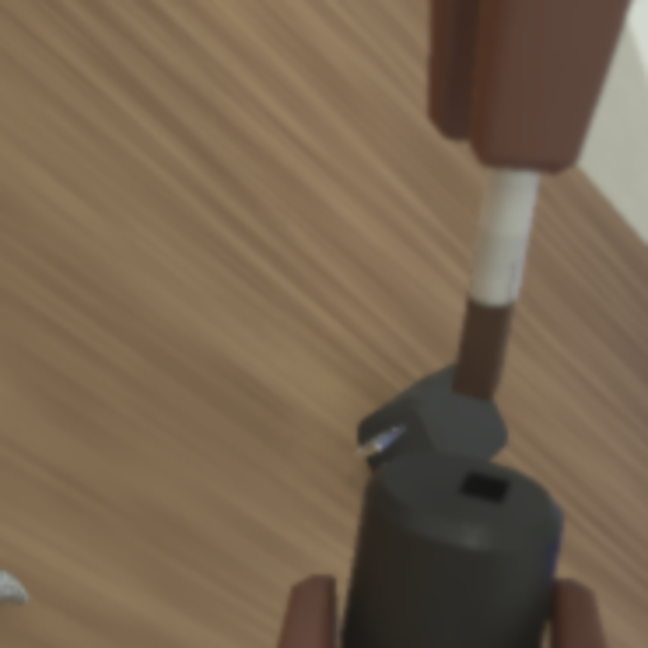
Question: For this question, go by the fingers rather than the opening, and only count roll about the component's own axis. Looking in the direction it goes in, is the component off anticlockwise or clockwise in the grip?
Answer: clockwise
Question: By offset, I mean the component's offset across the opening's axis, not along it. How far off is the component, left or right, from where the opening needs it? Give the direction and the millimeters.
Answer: 1.8 mm left
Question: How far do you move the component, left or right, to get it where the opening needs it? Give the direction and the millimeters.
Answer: 1.8 mm right
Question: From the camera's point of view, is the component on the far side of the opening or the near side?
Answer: The far side
